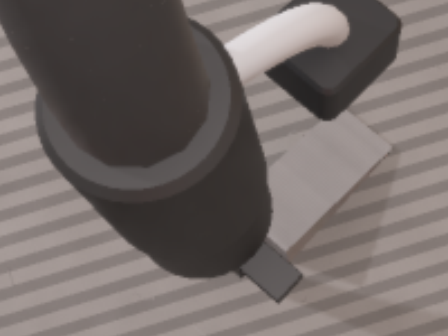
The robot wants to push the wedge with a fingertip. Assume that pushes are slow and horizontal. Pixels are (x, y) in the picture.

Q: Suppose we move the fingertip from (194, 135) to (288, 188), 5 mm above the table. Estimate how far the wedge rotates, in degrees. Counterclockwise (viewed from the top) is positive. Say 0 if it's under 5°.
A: 0
